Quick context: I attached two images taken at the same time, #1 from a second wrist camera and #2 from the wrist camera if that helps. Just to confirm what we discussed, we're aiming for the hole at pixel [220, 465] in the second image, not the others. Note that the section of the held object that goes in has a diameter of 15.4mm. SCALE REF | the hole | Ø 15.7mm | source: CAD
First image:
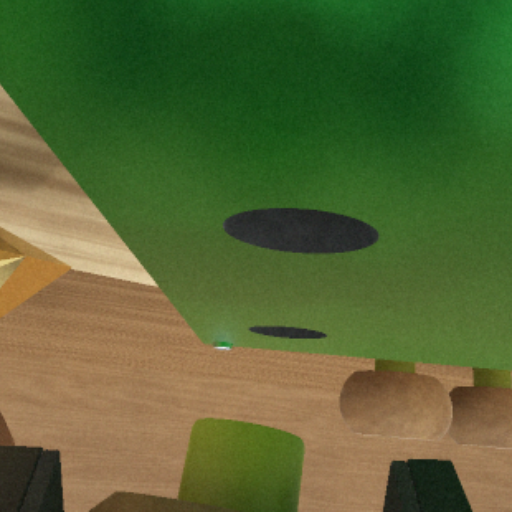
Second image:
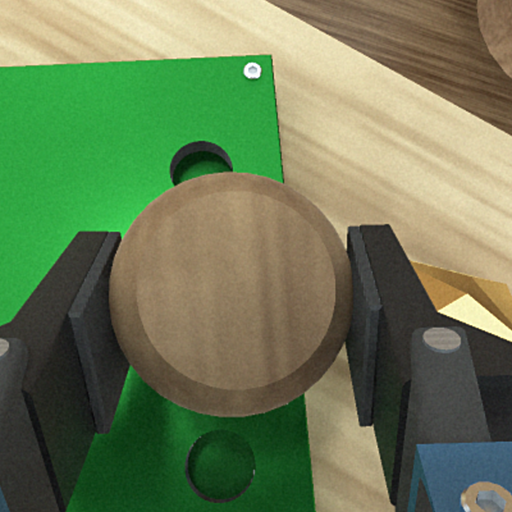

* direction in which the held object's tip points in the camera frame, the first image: [0.16, -0.82, 0.55]

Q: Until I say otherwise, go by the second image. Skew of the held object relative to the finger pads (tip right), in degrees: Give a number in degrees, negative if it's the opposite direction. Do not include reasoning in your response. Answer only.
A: -8
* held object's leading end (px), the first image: (249, 431)
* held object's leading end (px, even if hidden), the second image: (227, 299)

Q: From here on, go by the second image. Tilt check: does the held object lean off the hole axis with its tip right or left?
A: left

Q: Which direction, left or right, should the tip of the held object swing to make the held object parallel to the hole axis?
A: right
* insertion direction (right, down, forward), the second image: [-0.06, 0.23, 0.97]
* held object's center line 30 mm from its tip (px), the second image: (237, 289)
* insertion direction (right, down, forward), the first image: [0.08, -0.89, 0.44]
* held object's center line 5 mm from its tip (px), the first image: (242, 472)
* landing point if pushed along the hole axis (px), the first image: (260, 294)
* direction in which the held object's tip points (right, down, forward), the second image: [-0.15, 0.10, 0.98]
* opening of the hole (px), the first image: (300, 233)
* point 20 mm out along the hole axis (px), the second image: (215, 474)

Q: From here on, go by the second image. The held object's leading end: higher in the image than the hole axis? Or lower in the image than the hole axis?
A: higher
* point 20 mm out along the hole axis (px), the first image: (286, 457)
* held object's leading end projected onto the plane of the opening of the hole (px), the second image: (230, 313)

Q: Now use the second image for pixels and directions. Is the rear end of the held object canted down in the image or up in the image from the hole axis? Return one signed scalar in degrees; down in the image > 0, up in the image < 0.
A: 7

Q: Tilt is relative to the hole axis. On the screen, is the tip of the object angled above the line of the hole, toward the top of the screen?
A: Yes
